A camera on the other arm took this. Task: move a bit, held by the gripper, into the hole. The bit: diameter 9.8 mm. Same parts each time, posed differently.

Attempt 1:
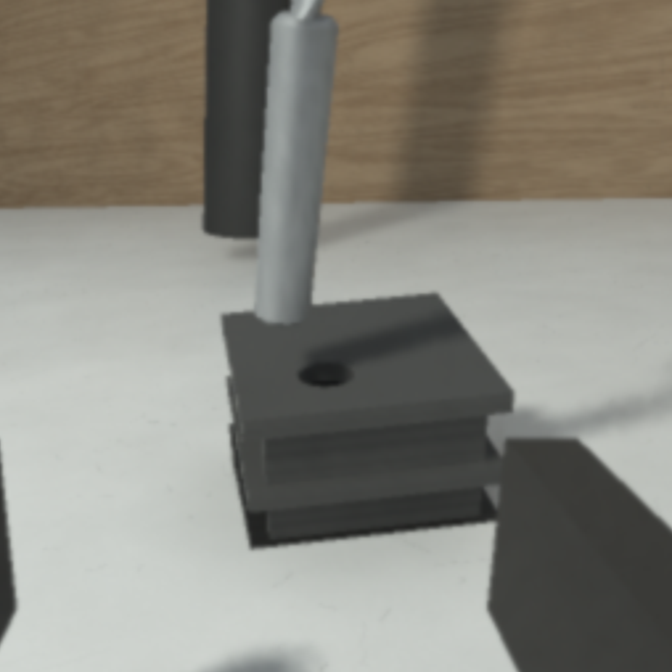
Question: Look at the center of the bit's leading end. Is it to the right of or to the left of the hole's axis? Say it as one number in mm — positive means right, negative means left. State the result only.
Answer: -7.5
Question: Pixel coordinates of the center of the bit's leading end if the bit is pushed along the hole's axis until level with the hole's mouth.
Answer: [284, 372]

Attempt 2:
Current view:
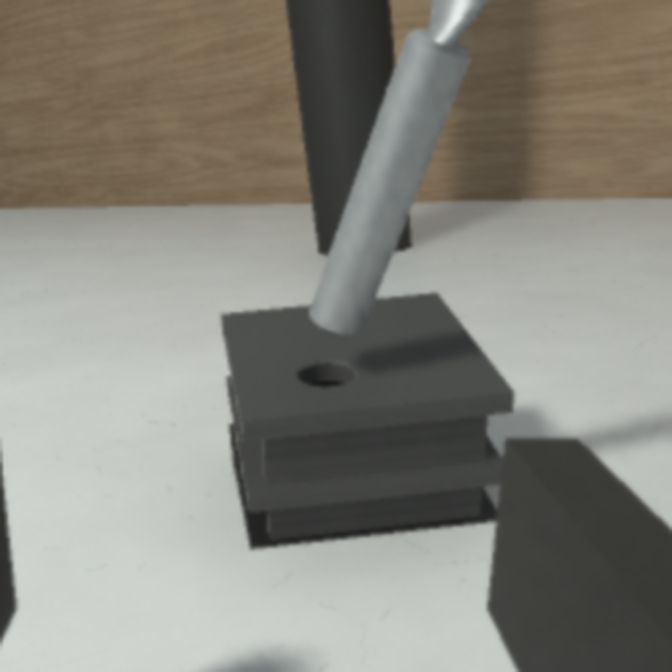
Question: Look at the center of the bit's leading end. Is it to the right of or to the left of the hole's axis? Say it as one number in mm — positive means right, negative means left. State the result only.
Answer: 1.5
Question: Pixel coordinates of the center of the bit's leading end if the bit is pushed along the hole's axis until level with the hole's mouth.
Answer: [334, 373]

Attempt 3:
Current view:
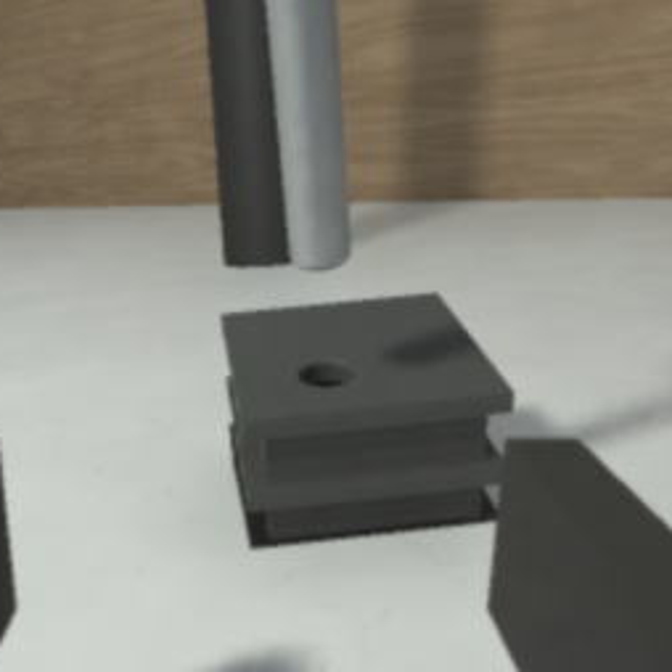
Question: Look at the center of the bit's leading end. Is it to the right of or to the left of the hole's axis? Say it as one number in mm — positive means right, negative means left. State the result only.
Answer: -0.4
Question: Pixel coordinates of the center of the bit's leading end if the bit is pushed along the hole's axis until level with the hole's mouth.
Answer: [324, 382]

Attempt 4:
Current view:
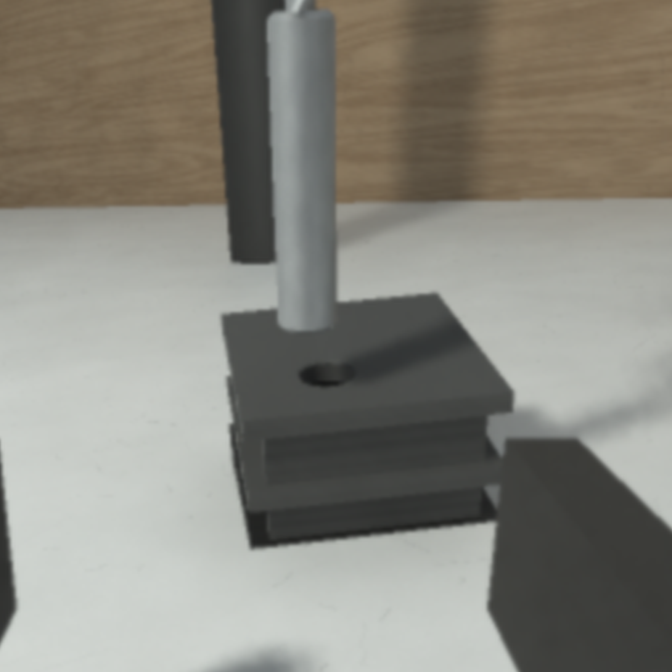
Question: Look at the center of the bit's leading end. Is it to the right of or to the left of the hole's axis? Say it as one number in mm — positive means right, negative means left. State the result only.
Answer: -3.0
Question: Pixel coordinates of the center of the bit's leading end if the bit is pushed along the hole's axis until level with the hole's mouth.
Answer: [309, 386]

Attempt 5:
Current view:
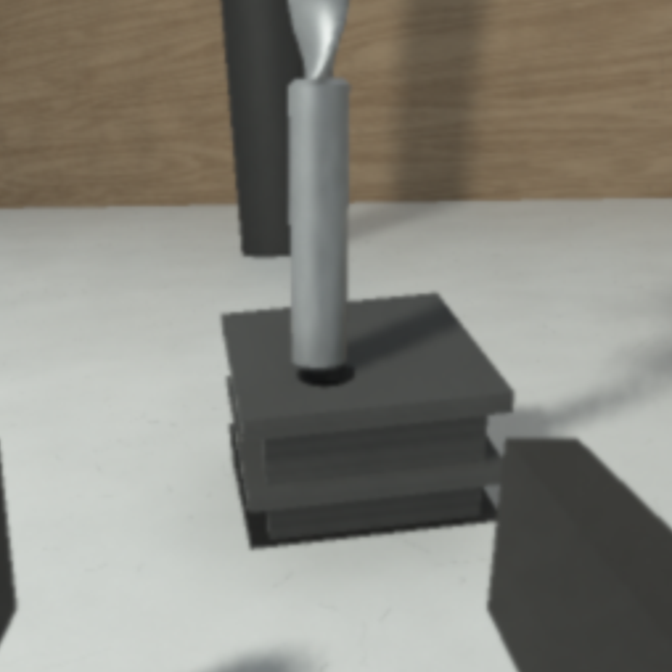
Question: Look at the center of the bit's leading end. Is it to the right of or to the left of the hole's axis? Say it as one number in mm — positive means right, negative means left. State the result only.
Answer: -1.2
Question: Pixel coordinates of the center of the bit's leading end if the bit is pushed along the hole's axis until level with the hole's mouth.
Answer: [319, 369]

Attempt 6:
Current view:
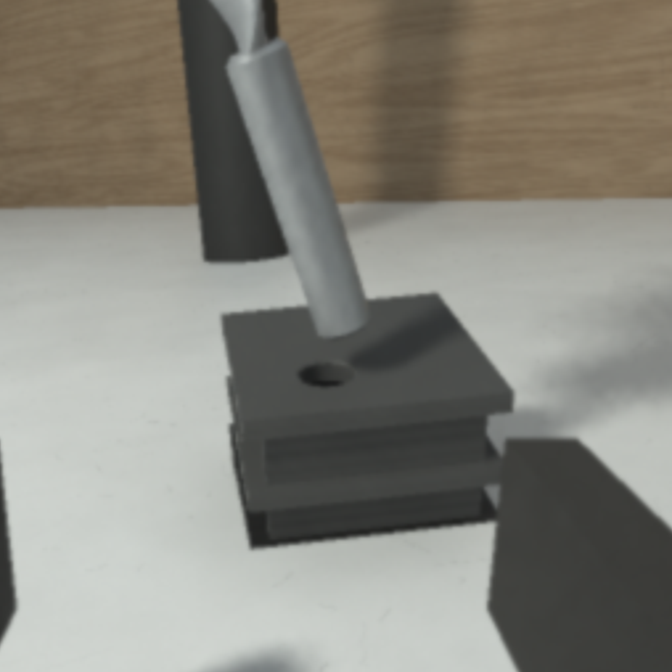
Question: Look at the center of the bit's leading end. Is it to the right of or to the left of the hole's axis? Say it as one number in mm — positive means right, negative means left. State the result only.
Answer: 3.5
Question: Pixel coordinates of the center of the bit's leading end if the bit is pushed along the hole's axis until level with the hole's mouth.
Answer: [346, 370]
